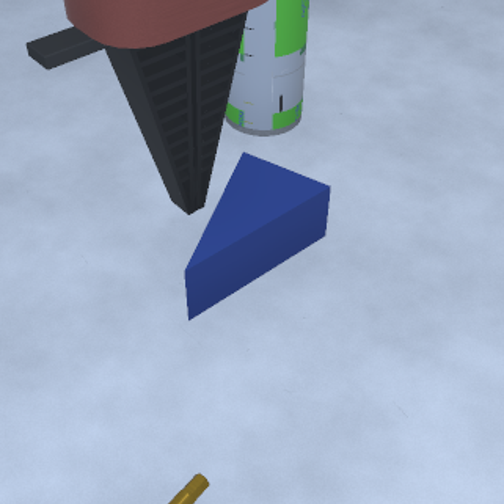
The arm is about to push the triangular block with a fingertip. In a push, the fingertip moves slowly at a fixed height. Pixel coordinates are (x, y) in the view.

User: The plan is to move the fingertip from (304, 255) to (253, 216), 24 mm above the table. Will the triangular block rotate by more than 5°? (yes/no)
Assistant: no
